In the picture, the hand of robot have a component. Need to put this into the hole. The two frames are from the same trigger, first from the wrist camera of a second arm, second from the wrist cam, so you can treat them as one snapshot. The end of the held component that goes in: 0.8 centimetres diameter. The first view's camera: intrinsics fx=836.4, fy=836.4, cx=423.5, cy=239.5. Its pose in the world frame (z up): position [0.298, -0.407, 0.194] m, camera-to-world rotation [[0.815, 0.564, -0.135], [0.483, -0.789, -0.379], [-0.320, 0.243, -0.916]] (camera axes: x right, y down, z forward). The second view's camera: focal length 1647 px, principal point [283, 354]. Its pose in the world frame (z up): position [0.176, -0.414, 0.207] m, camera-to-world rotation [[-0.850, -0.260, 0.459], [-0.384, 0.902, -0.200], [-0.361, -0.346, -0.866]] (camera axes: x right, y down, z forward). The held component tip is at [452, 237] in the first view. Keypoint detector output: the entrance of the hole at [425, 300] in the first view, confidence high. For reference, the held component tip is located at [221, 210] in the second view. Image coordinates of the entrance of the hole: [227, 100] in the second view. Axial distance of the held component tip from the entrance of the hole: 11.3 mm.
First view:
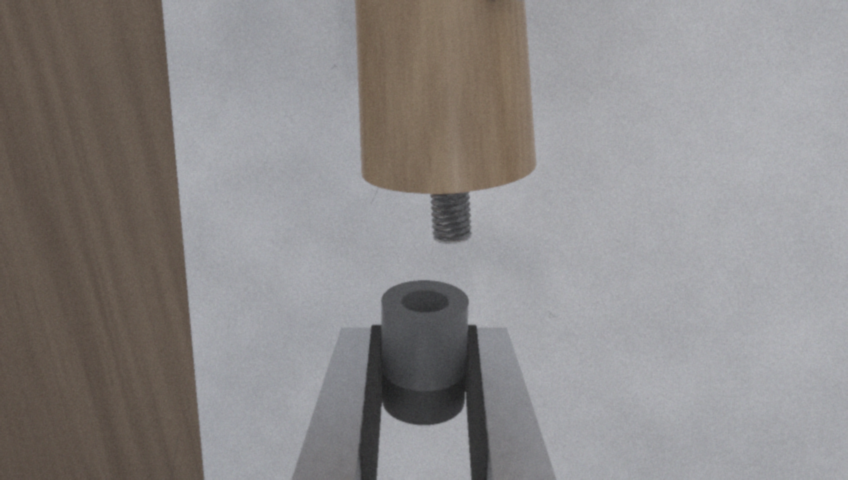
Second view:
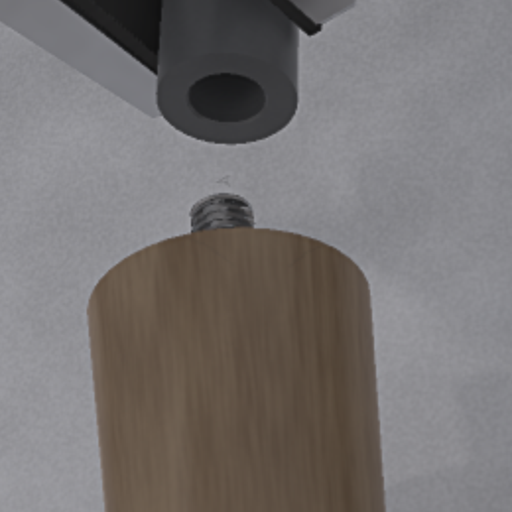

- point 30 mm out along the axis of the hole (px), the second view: [218, 305]
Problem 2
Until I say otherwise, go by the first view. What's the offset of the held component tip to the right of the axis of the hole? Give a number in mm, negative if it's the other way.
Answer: 5
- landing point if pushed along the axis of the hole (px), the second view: [224, 138]
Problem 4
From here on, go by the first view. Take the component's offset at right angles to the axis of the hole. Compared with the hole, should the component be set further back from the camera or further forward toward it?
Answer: Further forward
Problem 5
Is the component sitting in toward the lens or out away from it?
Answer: out
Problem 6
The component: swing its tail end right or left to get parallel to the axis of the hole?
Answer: right
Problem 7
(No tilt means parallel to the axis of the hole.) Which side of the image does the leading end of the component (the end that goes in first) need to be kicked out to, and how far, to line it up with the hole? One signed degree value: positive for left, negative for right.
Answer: 4°
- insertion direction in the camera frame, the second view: [0.01, -0.86, 0.51]
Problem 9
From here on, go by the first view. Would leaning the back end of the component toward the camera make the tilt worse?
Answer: No
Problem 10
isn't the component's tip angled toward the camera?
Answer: yes
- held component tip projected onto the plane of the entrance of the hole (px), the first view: [450, 287]
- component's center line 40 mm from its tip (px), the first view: [441, 32]
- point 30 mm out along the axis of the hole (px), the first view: [427, 156]
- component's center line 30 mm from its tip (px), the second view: [238, 423]
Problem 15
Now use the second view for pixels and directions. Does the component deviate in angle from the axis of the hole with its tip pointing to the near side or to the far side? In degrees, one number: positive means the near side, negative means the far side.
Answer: 0
